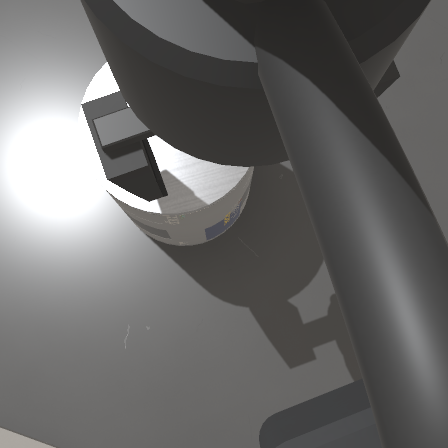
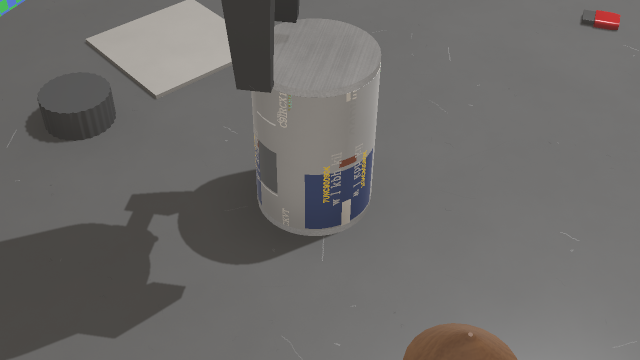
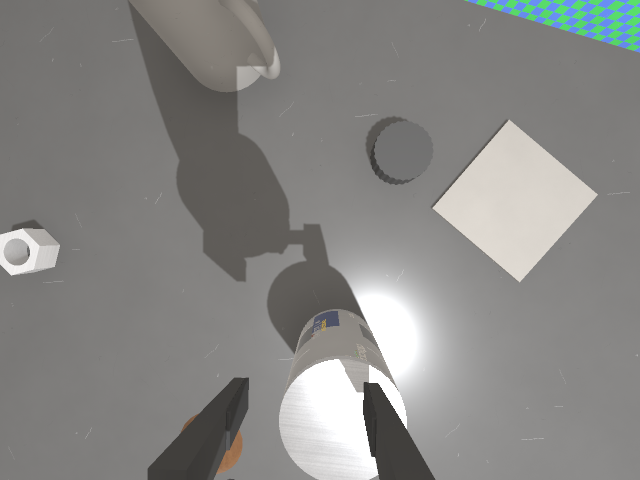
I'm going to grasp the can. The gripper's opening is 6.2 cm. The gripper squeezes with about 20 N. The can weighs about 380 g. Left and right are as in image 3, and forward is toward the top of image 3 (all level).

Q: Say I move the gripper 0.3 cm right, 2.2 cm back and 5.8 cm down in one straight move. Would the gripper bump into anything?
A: Yes

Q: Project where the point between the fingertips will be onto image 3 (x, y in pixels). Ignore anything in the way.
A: (315, 380)

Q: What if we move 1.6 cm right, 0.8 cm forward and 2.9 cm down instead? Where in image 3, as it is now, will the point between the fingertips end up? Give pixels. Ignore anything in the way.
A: (334, 357)

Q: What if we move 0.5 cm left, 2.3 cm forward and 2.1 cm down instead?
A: (299, 339)

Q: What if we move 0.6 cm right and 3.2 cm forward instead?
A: (317, 335)

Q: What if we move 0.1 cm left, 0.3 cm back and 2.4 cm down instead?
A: (307, 378)

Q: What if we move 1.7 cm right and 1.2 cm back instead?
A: (336, 416)

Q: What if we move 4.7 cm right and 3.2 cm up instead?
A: (410, 439)

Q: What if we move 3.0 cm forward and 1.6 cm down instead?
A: (307, 330)

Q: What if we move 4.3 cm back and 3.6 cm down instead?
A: (310, 428)
